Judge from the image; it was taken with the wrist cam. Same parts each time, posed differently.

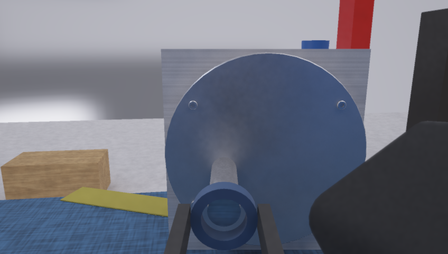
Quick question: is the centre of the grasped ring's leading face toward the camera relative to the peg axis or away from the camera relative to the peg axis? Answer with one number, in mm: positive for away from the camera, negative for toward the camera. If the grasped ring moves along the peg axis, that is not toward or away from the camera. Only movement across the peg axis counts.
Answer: 0.0
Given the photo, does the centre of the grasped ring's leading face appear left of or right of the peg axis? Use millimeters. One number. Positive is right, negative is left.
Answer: 0.0
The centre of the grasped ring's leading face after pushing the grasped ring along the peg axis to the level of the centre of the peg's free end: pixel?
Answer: (224, 211)
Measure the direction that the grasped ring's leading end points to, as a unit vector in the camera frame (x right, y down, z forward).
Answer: [0.00, -0.23, 0.97]

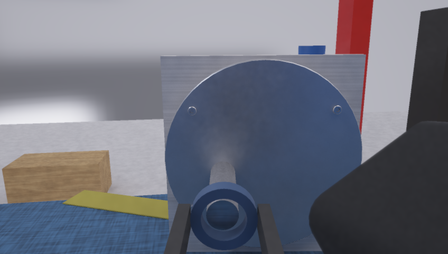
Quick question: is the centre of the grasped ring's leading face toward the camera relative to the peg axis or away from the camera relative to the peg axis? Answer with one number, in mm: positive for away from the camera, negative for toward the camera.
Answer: -3.8
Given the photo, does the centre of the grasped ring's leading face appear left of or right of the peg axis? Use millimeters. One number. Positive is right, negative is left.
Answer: 0.7
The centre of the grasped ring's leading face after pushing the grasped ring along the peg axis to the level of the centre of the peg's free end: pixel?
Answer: (223, 207)
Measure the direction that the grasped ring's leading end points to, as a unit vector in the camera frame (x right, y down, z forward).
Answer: [0.00, -0.23, 0.97]

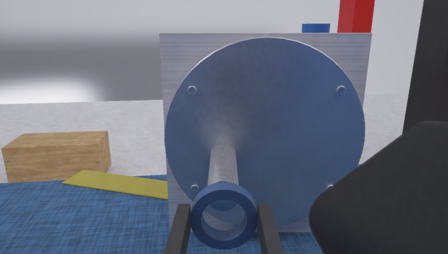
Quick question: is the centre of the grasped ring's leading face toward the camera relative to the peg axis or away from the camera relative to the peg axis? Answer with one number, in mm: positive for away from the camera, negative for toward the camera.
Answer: 5.0
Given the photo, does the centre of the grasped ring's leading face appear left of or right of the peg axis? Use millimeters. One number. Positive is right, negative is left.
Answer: 0.4
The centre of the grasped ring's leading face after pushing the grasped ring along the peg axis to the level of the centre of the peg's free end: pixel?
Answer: (223, 206)
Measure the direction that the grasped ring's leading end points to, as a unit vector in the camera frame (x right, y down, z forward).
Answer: [-0.01, -0.27, 0.96]

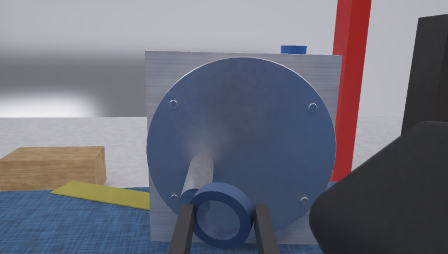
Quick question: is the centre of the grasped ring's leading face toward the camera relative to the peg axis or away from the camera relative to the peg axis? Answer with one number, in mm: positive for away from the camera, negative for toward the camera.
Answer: -3.7
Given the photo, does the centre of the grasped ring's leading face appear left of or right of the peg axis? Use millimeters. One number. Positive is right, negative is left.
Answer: 13.3
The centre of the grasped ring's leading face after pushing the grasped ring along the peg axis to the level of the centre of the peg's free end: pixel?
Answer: (223, 198)
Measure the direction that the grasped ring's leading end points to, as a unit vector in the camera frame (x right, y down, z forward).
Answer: [0.30, -0.34, 0.89]

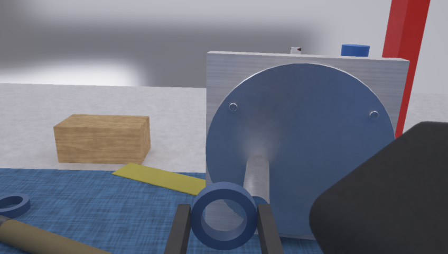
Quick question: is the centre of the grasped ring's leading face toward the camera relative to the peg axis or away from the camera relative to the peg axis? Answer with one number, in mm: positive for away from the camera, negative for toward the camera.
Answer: -9.5
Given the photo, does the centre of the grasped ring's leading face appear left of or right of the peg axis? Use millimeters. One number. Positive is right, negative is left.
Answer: -14.2
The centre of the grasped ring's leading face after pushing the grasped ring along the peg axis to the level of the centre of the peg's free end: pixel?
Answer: (229, 188)
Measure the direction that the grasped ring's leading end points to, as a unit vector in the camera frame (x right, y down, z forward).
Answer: [0.00, -0.23, 0.97]

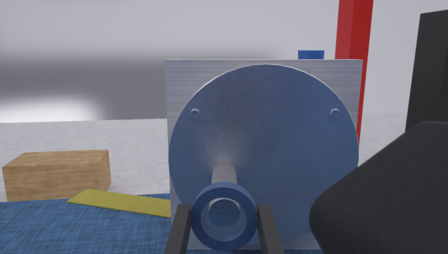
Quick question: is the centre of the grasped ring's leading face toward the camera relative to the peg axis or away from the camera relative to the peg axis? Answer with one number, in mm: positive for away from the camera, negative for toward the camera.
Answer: -6.2
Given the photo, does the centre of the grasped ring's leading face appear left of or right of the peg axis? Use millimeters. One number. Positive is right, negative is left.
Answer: 0.3
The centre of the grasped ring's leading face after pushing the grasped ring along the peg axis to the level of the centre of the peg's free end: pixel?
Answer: (224, 201)
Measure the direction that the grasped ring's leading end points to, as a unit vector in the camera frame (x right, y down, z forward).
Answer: [0.07, -0.15, 0.99]

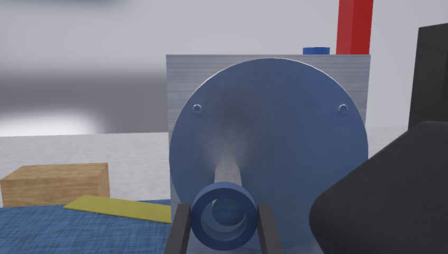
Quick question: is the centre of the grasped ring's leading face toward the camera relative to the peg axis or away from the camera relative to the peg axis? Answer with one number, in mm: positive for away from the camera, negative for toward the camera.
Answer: -0.1
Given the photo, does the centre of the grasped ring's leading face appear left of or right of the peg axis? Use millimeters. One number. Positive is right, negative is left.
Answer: -2.1
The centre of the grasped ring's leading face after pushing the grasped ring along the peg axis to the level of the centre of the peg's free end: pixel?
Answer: (223, 210)
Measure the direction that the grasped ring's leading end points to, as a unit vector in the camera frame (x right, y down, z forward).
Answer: [0.00, -0.19, 0.98]

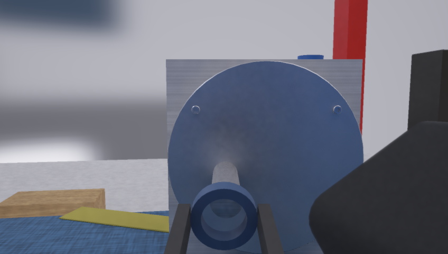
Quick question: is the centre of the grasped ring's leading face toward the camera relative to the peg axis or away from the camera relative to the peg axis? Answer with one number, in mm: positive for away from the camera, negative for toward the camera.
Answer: 3.1
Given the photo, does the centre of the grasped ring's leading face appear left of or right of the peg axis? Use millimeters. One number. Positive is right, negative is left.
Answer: -1.1
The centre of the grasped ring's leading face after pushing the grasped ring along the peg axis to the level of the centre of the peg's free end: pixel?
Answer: (223, 208)
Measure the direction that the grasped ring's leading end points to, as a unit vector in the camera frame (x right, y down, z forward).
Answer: [0.00, -0.23, 0.97]
